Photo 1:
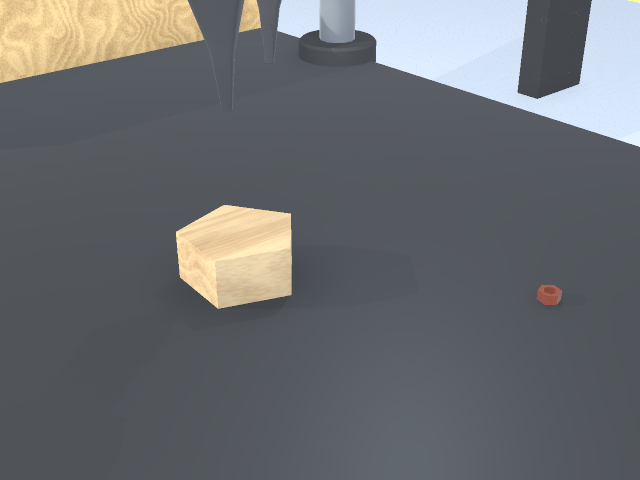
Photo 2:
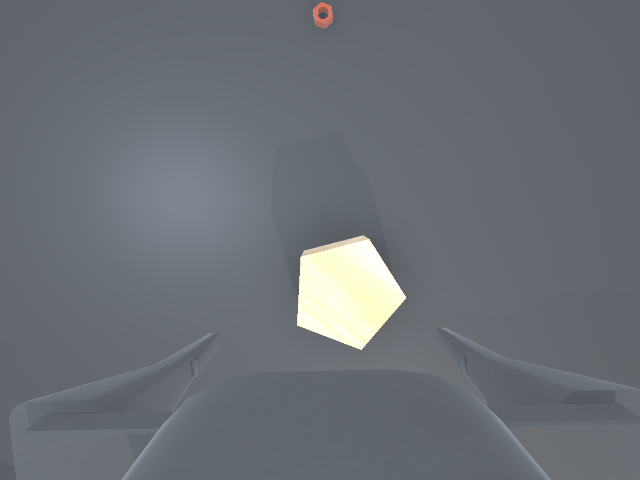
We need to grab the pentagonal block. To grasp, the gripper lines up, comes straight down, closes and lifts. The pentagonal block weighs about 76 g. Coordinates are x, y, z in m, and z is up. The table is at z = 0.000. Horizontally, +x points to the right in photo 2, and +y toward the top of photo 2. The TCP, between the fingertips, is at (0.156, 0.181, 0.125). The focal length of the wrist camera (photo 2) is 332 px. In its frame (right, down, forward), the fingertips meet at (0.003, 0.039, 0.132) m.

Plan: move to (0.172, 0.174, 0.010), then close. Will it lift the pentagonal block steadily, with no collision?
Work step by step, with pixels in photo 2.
Open fingertips: (290, 288) and (405, 285)
Their height above the table: 0.010 m
Way in: clear.
The fingers overlap it by 0.023 m from their tips.
Width at the pads: 0.071 m
Once gripped, the pads press on it about 20° from head-on.
Weight: about 76 g
Center of mass: (345, 288), 0.004 m horizontally from the middle of where it's gripped
The pads can hold that.
Answer: Yes.

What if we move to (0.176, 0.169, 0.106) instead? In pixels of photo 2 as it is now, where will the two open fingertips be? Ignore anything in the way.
(278, 348) and (466, 343)

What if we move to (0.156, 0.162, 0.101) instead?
(236, 357) and (417, 353)
